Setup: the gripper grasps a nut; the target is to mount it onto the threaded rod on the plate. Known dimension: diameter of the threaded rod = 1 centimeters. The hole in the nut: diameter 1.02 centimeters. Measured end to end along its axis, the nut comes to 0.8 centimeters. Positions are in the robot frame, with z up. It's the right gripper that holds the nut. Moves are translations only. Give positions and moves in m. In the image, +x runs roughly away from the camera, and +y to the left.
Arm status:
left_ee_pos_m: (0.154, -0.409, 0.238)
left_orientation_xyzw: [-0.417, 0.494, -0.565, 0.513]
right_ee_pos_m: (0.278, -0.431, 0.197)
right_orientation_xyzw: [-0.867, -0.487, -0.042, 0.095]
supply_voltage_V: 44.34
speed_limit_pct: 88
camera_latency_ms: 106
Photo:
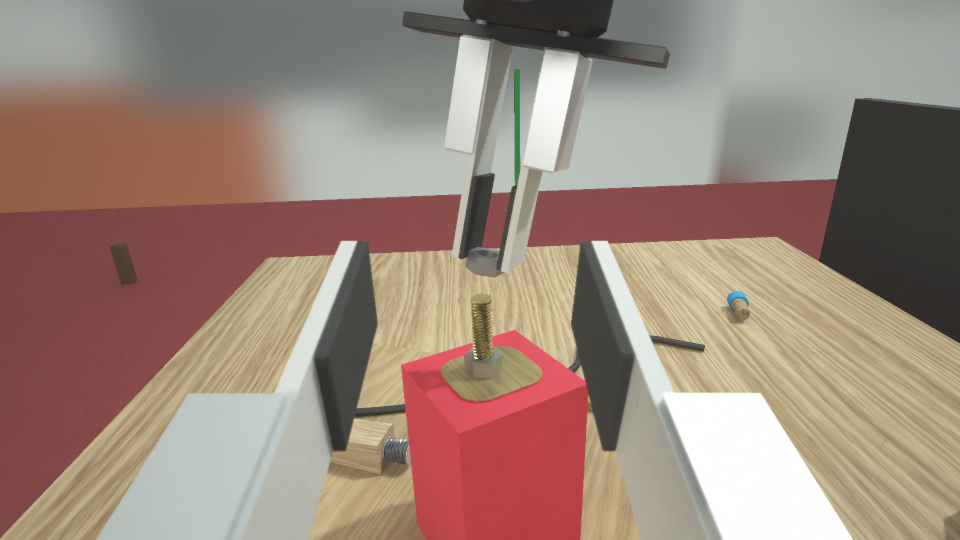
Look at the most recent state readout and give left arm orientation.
[-0.417, 0.494, -0.565, 0.513]
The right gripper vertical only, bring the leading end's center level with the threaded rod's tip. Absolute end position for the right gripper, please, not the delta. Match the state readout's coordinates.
(0.278, -0.431, 0.186)
